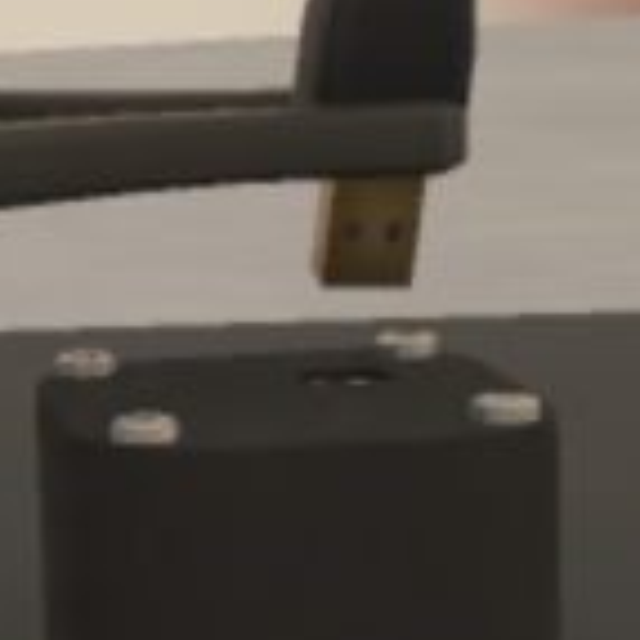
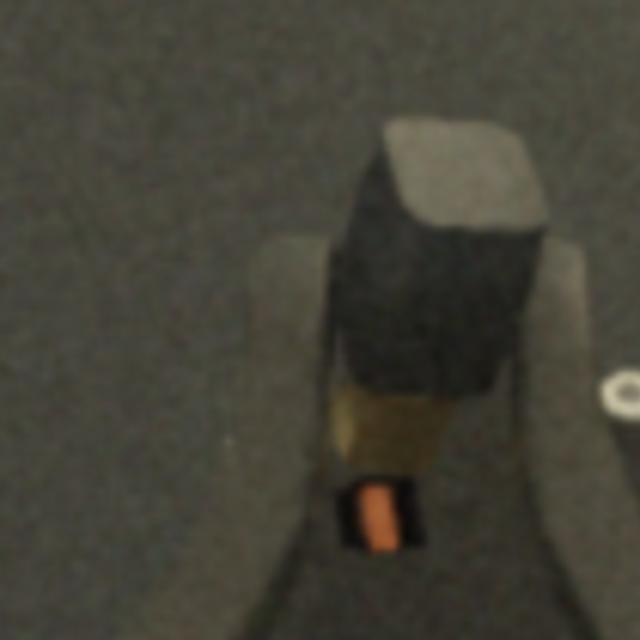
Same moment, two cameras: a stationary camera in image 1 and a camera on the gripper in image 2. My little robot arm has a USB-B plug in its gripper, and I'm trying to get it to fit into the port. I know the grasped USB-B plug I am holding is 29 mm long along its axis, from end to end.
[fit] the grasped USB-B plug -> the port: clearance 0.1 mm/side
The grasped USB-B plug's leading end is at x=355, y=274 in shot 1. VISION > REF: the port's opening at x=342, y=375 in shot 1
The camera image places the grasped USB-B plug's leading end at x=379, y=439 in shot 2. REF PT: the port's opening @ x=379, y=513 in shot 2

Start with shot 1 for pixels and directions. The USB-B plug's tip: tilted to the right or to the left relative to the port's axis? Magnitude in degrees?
8 deg left
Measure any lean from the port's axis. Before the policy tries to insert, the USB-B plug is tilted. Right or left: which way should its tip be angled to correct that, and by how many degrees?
Right, 8 degrees
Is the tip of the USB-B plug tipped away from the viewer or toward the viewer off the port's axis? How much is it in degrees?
13 deg away
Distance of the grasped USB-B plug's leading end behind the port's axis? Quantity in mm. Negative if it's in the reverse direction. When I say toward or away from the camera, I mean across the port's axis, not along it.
-0.1
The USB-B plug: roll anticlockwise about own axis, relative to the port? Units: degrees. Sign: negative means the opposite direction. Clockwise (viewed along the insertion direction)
+1
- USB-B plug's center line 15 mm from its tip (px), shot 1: x=376, y=119
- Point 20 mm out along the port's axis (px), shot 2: x=374, y=376
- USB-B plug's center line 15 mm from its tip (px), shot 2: x=419, y=313
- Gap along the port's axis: 9.3 mm
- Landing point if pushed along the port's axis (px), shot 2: x=381, y=500
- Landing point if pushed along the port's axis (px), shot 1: x=358, y=375
